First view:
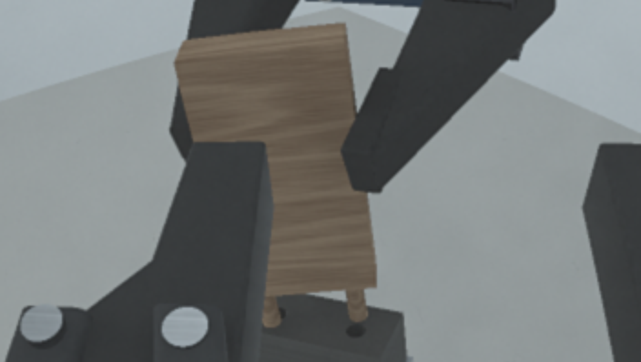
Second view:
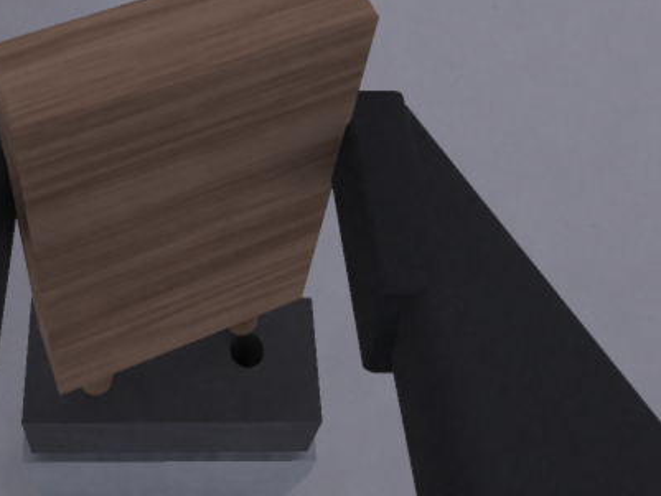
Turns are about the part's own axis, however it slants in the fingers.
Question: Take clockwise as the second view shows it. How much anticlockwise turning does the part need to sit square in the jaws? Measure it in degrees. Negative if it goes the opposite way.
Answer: -21
